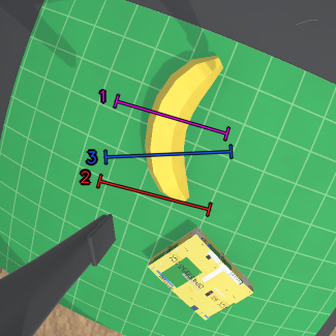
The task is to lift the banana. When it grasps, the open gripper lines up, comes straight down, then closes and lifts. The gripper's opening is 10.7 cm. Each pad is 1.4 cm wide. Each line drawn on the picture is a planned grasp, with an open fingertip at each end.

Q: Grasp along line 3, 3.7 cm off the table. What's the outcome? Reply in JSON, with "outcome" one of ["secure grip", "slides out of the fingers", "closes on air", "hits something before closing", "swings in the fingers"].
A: {"outcome": "closes on air"}
